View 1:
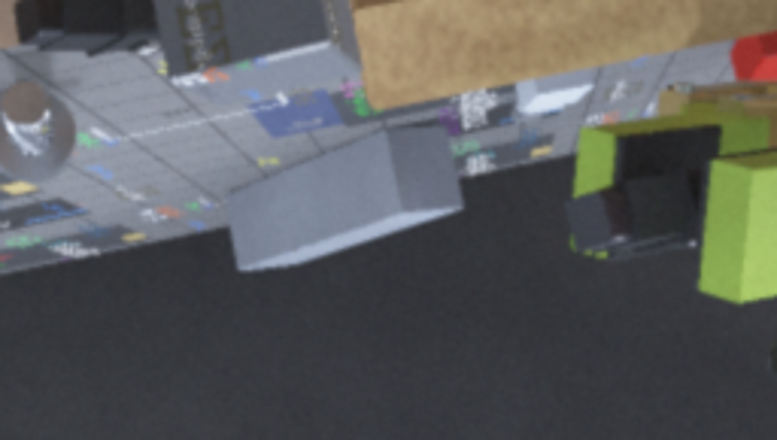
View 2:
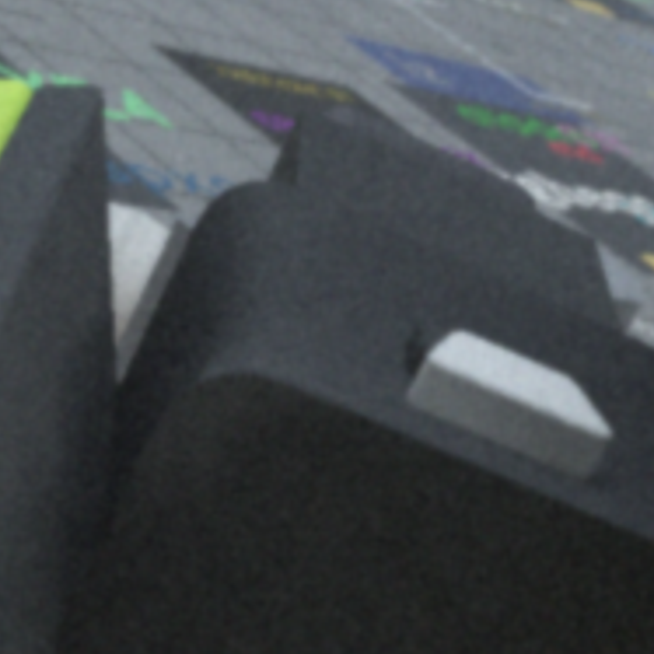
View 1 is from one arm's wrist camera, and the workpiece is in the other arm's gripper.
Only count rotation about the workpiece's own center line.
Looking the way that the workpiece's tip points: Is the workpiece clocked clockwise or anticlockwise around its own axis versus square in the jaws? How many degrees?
25.6° clockwise

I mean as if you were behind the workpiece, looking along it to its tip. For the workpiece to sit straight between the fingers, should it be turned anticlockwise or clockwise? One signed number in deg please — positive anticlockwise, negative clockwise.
25.6

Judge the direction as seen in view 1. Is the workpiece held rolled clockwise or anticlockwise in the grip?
Anticlockwise

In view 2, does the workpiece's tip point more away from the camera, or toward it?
Away
